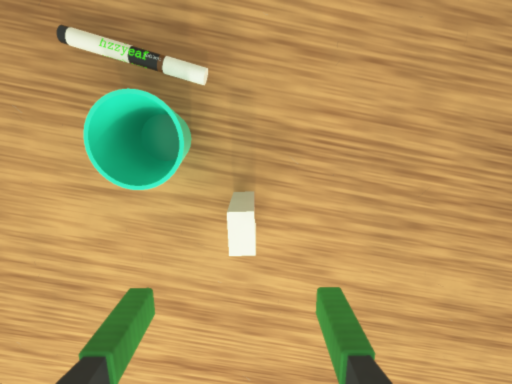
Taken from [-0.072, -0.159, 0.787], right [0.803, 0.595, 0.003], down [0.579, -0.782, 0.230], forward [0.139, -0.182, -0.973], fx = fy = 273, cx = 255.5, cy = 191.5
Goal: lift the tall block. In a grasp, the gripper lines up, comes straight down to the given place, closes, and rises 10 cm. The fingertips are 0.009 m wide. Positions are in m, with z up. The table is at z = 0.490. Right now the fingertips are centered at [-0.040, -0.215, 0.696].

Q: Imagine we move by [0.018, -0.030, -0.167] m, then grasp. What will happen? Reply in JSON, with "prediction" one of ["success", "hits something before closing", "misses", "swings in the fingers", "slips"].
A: {"prediction": "success"}

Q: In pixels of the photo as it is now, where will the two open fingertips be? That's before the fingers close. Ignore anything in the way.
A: [213, 229] and [274, 228]

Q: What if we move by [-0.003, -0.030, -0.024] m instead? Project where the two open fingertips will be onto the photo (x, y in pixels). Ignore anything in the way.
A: [134, 310] and [260, 309]

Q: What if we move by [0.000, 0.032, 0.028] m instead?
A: [180, 282] and [418, 281]

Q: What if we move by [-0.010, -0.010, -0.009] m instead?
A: [129, 292] and [278, 291]

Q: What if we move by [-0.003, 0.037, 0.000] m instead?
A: [201, 222] and [374, 221]

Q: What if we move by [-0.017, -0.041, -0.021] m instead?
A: [94, 316] and [223, 316]

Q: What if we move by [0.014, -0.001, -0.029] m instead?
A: [199, 280] and [324, 280]

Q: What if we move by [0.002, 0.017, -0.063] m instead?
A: [210, 216] and [313, 215]
